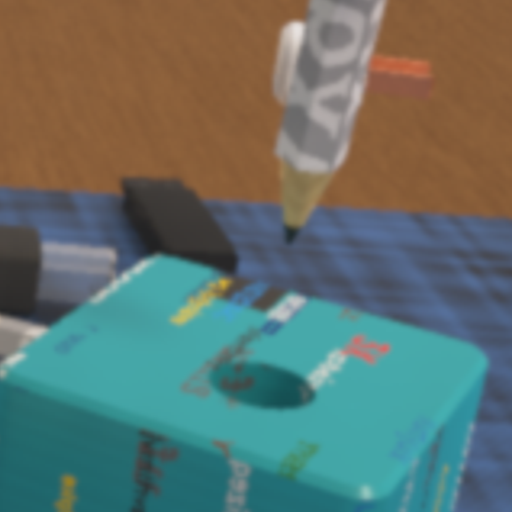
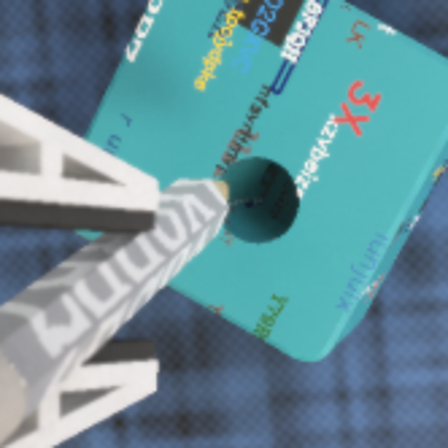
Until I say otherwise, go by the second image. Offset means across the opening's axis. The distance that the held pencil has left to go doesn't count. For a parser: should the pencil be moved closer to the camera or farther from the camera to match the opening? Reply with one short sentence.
It should be moved farther from the camera.
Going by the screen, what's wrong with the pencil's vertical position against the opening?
It's high
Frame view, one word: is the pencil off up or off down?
up
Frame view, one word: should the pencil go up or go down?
down
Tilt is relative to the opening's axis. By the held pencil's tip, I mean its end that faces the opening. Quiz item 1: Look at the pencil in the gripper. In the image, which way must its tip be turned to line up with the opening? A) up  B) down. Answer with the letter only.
B
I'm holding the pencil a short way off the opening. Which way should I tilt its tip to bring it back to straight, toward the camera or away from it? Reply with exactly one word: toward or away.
away
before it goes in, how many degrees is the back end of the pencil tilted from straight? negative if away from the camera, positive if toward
-2.4°
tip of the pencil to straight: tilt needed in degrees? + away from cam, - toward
+2.4°
